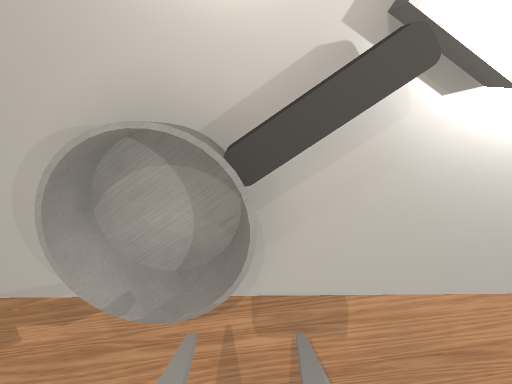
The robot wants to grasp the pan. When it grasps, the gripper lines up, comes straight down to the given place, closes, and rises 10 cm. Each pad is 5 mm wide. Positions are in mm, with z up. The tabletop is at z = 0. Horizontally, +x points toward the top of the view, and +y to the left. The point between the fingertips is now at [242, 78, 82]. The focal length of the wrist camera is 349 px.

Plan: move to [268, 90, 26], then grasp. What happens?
It swings in the fingers, since they grip too far from its center of mass.

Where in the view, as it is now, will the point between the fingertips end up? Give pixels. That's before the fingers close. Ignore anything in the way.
[229, 233]

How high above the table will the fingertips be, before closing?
26 mm

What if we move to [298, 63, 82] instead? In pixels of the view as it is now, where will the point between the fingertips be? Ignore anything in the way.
[280, 228]

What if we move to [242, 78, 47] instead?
[248, 292]

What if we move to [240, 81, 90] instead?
[238, 352]
